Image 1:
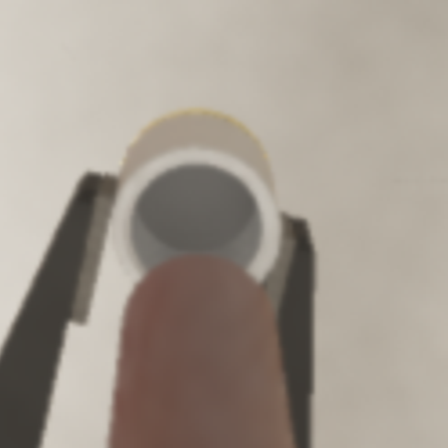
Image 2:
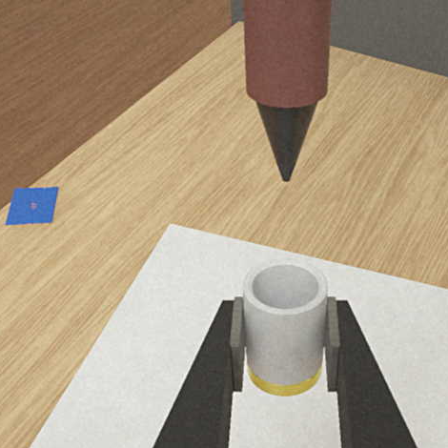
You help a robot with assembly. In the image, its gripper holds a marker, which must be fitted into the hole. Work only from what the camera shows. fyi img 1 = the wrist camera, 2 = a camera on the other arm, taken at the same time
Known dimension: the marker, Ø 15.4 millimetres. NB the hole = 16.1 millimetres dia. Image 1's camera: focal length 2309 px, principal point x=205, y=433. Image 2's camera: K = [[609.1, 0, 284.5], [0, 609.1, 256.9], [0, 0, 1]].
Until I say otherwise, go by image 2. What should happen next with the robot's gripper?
It's lined up and straight, so push it straight in.
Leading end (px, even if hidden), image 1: x=197, y=284
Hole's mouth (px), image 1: x=196, y=229
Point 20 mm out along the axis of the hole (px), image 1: x=197, y=266
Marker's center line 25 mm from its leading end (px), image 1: x=198, y=342
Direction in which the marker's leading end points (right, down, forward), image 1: [-0.01, -0.29, 0.96]
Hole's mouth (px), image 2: x=285, y=283
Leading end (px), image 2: x=286, y=180
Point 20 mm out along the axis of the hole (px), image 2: x=285, y=214
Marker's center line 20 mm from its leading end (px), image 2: x=286, y=88
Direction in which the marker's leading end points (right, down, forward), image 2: [-0.01, 0.78, 0.63]
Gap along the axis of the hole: 29 mm
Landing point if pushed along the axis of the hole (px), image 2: x=285, y=283
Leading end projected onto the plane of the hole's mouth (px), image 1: x=196, y=229
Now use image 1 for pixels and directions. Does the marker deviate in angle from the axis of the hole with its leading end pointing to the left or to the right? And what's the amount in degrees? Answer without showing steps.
0 degrees
